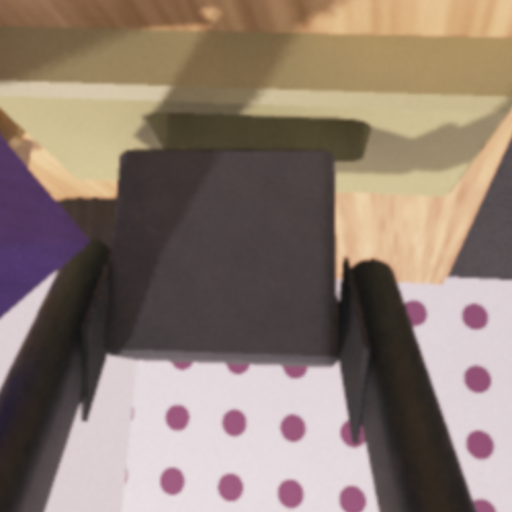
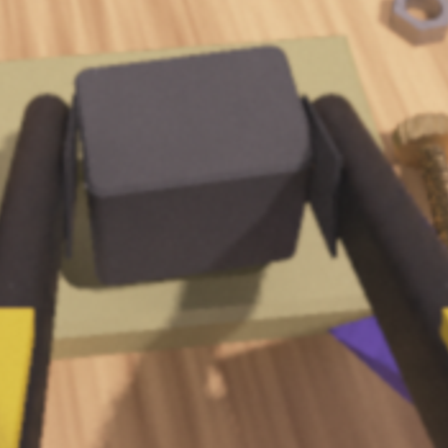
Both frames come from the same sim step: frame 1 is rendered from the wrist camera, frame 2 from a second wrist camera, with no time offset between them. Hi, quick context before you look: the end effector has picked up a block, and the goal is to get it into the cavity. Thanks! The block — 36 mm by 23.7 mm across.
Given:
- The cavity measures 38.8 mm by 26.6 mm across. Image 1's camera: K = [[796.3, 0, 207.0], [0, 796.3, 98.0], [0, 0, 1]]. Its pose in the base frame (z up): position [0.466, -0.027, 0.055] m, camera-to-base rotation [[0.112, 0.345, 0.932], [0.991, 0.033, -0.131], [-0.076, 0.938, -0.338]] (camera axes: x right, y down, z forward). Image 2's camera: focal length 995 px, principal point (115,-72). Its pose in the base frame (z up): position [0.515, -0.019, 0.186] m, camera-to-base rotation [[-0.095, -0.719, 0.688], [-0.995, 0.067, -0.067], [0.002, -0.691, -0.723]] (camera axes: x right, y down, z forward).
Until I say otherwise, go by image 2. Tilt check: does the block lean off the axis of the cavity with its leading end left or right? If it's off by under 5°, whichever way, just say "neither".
neither
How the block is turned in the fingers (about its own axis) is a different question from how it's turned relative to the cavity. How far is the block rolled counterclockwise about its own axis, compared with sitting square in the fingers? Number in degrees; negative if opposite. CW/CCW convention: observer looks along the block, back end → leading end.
7
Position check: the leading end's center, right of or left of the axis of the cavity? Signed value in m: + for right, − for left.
0.0051
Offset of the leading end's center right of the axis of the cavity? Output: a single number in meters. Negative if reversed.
0.0051
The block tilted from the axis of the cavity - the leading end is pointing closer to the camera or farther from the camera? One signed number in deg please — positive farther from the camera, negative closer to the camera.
1
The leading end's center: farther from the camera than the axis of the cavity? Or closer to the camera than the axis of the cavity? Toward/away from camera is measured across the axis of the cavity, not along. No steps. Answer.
closer
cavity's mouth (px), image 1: (259,138)
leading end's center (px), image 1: (231,166)
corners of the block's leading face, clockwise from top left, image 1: (122,148), (329,148), (330,182), (149,181)
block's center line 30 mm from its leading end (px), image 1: (226,343)
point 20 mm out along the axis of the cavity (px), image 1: (253,248)
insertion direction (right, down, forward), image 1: [0.08, -0.94, 0.34]
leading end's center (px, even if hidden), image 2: (187,213)
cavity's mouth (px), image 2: (160,214)
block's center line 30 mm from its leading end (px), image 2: (190,123)
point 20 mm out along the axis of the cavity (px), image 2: (163,158)
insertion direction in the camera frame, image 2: [0.00, 0.69, 0.72]
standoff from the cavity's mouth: 0.0064 m
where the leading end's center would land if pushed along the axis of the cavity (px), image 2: (185,229)
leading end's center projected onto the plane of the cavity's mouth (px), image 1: (234,131)
